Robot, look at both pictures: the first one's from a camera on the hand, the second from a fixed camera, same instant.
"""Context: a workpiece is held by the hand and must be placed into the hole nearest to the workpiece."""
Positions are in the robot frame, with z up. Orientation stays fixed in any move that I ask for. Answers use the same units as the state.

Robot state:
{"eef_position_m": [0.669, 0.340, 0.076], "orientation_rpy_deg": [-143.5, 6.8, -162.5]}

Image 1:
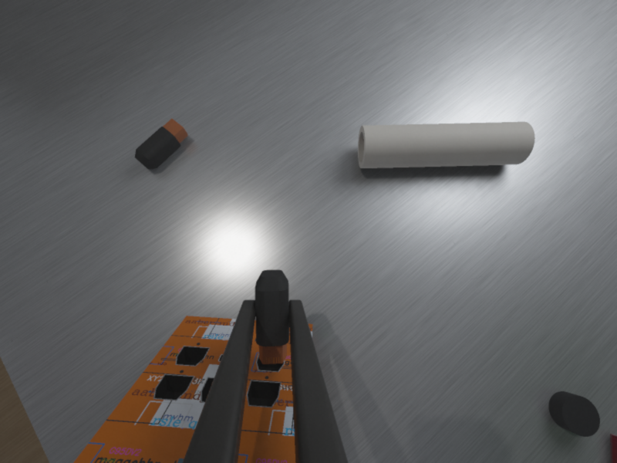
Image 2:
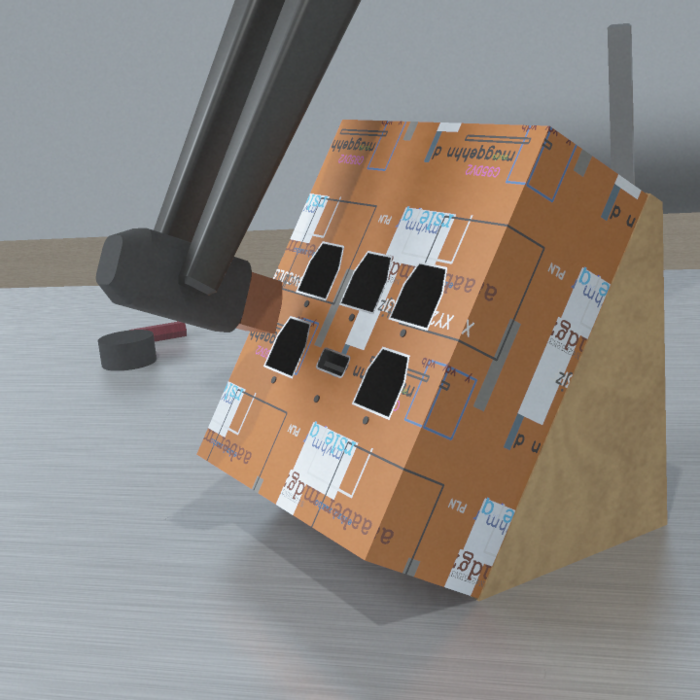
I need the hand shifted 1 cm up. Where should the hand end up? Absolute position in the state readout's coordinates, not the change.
[0.669, 0.340, 0.086]
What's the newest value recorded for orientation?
[-143.5, 6.8, -162.5]
